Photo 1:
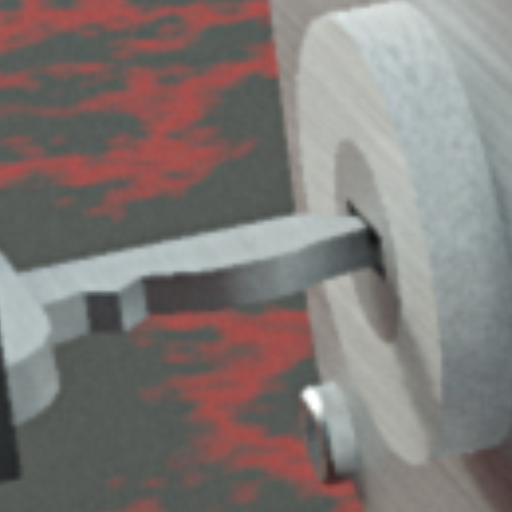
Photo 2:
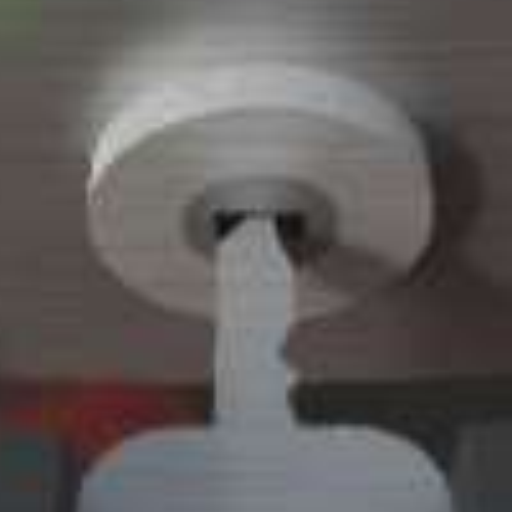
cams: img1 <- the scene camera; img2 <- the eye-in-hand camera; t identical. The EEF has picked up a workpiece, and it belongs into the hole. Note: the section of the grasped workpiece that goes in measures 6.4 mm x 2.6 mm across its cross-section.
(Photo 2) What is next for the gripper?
It's lined up and straight, so guide it straight in.
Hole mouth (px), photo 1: (367, 241)
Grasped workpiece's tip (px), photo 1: (364, 241)
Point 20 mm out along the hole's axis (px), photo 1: (30, 313)
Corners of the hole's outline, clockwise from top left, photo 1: (347, 198), (382, 235), (388, 285), (353, 246)
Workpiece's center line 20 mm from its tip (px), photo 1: (27, 314)
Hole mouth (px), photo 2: (260, 225)
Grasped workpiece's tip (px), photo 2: (259, 226)
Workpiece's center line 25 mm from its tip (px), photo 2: (264, 502)
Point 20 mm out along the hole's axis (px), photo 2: (264, 439)
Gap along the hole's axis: 0.1 mm
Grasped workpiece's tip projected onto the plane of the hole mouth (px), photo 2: (259, 225)
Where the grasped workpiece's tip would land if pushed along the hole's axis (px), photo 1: (367, 241)
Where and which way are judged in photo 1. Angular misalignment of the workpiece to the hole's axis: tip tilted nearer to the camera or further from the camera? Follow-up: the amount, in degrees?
0.0 degrees
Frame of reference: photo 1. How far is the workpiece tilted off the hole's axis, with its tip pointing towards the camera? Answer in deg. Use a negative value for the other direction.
0.0
